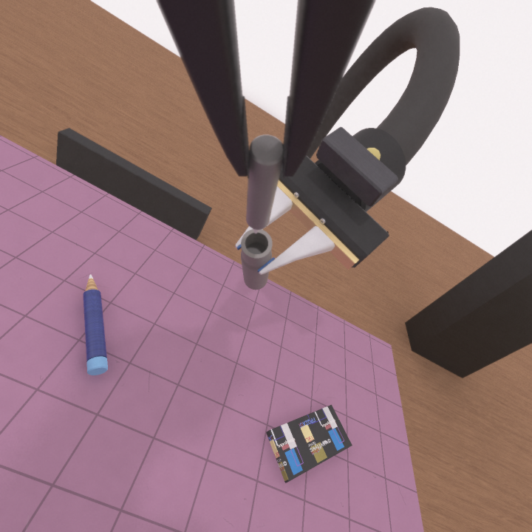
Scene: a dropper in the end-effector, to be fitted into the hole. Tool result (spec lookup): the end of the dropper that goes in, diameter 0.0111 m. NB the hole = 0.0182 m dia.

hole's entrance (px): x=256, y=243
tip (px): x=255, y=232
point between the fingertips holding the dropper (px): x=265, y=166
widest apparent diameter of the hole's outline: 23 px
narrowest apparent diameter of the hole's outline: 22 px
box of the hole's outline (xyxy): [245, 232, 268, 254]
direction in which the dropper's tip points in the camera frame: [-0.08, 0.27, 0.96]
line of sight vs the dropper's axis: 22 degrees
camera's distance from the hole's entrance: 23.9 cm
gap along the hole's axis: 11 mm
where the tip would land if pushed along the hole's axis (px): x=255, y=237
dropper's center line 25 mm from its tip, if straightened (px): x=256, y=218

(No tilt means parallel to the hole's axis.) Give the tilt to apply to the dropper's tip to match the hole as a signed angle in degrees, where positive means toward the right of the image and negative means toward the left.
+3°

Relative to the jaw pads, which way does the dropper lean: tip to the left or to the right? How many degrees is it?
left, 5 degrees

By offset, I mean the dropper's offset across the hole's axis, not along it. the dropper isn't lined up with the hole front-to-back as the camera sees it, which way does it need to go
forward, toward the camera

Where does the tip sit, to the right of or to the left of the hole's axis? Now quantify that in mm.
left, 1 mm
